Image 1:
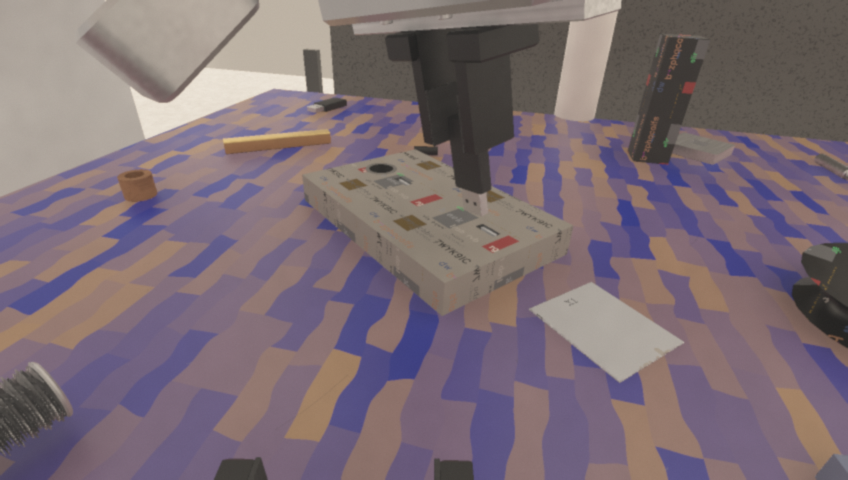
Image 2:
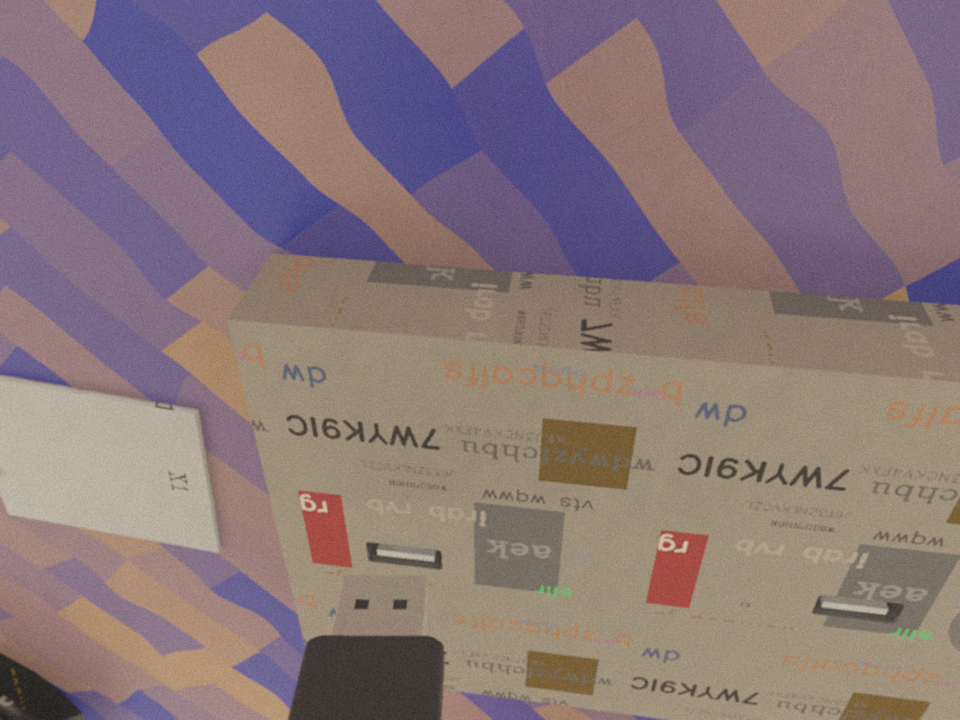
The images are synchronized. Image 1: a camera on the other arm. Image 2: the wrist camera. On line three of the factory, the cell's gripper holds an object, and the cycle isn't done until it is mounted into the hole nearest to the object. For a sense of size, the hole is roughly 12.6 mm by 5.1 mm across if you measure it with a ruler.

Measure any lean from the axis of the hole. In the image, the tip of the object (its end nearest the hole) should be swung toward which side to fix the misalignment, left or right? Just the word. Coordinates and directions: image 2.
right

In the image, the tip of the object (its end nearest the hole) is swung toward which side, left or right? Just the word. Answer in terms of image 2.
left

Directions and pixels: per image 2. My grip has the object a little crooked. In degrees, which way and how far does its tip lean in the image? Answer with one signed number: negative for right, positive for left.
5°

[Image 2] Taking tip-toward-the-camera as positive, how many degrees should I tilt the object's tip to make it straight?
9 degrees

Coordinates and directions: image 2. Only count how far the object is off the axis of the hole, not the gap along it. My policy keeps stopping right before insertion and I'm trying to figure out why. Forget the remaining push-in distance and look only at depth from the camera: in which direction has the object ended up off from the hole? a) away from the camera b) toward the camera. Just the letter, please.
b
